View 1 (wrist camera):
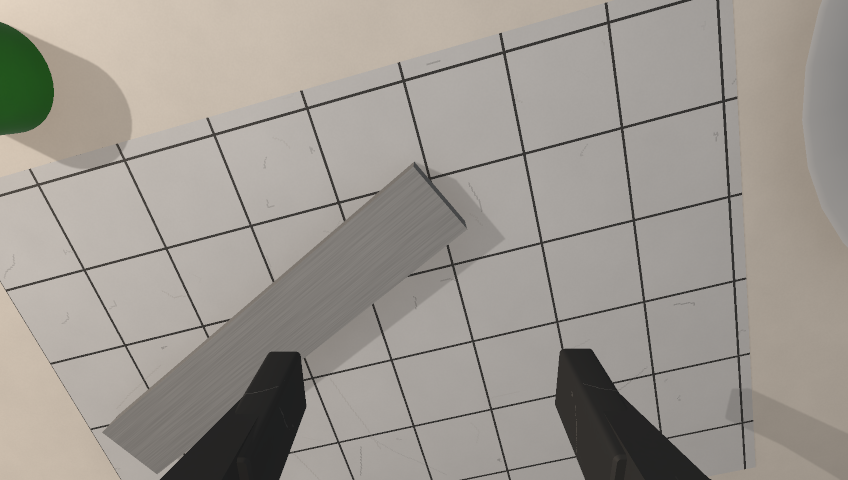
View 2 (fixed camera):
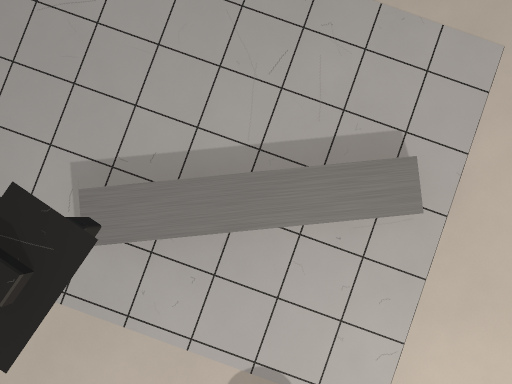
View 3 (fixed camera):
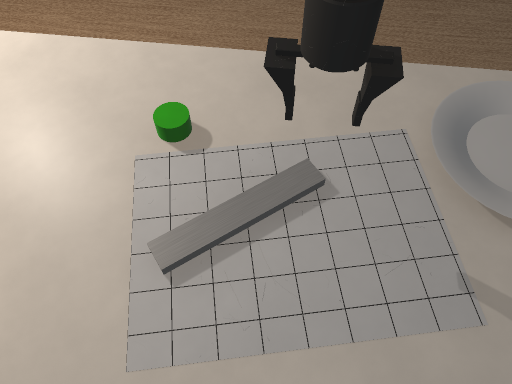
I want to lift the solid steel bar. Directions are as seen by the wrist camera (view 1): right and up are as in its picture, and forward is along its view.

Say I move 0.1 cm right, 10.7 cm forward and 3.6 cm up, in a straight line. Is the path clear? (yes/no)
no

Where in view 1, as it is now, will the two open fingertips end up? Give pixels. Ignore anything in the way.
(366, 231) and (490, 229)

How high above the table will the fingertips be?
0.5 cm
